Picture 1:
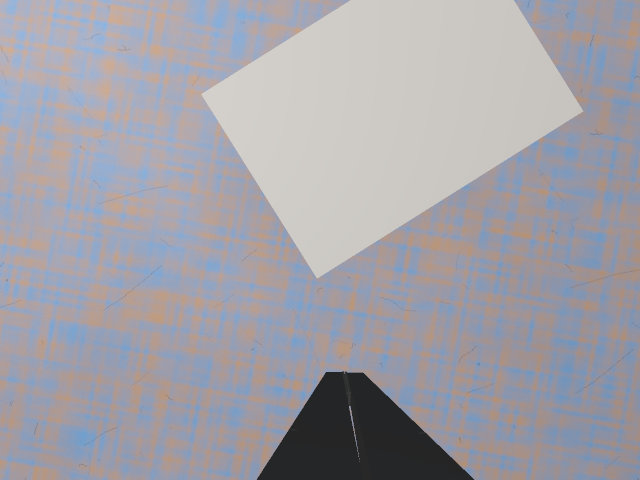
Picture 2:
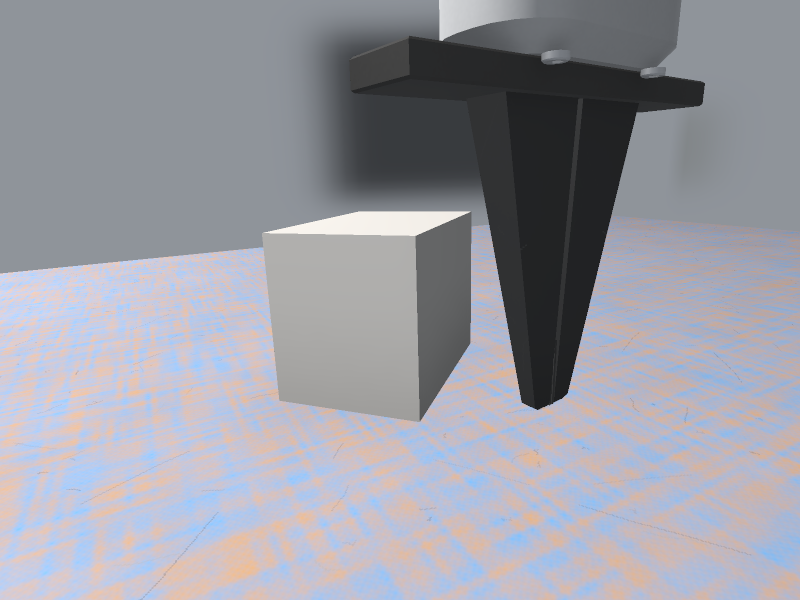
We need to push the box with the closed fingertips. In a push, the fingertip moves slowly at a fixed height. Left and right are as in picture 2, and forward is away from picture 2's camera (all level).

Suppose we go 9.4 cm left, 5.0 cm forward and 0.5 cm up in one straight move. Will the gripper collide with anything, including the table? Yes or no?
Yes
